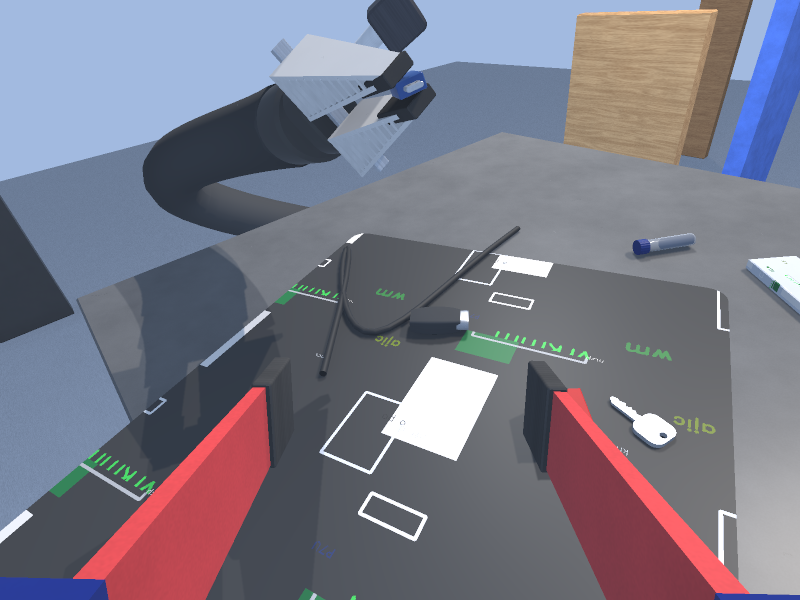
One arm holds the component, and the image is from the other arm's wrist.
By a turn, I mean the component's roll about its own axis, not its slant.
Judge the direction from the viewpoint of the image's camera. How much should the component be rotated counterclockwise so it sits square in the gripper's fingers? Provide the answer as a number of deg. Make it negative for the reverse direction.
18.5
